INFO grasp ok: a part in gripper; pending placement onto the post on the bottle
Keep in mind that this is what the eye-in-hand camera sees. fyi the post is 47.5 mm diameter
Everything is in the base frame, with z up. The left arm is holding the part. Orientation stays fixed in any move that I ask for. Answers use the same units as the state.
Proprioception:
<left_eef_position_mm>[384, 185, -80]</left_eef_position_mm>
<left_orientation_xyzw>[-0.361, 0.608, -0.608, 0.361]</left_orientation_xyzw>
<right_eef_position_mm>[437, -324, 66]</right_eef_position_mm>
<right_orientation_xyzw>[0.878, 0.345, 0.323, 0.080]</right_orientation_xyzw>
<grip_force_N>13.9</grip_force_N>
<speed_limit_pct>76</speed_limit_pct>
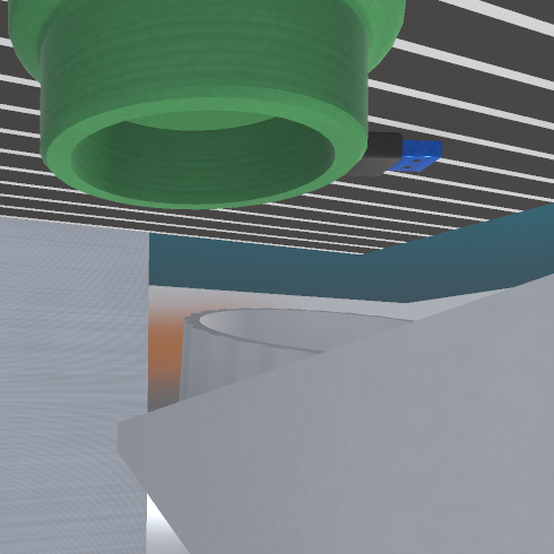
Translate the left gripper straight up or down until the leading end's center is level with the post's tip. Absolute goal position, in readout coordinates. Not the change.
[384, 185, -103]
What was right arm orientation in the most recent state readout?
[0.878, 0.345, 0.323, 0.080]
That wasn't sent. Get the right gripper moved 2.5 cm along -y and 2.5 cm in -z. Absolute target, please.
[437, -349, 41]
